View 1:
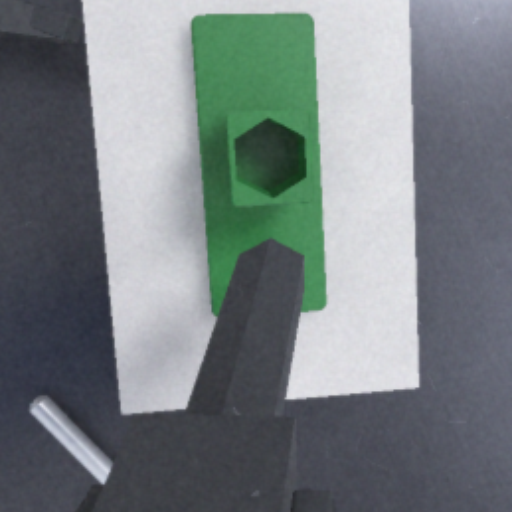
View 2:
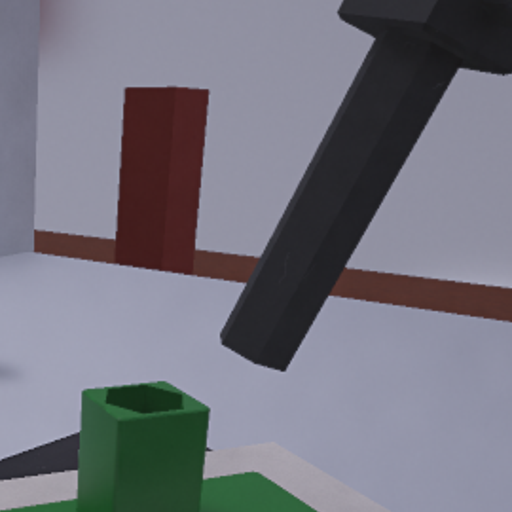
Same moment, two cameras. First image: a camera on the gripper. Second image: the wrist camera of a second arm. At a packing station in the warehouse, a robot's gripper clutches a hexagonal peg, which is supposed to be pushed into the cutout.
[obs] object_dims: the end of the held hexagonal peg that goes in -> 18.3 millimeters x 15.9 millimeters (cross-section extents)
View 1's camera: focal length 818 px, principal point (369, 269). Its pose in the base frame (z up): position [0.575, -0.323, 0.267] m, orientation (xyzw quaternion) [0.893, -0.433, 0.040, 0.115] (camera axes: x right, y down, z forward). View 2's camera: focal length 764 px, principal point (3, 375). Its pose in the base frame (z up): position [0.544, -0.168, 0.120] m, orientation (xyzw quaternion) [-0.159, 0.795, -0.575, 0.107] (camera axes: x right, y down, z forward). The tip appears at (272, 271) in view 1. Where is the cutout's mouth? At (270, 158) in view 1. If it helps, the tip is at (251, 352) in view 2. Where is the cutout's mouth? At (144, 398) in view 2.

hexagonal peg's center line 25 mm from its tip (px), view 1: (258, 324)
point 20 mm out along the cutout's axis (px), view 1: (275, 161)
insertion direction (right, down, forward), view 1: [-0.17, -0.17, 0.97]
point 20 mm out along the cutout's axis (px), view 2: (150, 315)
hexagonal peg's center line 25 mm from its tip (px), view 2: (303, 257)
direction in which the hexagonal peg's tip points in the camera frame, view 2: [-0.36, 0.86, 0.37]
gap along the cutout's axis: 9.4 mm
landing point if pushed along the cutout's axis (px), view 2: (246, 389)
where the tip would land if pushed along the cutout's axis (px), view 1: (270, 265)

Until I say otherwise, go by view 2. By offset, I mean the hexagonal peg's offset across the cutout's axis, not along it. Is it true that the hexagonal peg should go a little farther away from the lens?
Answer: No

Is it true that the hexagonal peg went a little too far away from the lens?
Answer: Yes

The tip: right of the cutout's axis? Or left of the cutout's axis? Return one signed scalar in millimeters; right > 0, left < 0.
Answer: 23.4

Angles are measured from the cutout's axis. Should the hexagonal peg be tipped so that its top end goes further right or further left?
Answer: left

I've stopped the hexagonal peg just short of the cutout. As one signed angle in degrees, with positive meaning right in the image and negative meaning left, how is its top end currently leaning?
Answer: 21°

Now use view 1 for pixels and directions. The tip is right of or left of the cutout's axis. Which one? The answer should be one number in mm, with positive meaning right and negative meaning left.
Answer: -0.7

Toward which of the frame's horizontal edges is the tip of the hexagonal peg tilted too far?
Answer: Toward the top edge

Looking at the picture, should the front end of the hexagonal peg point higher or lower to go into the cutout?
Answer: lower
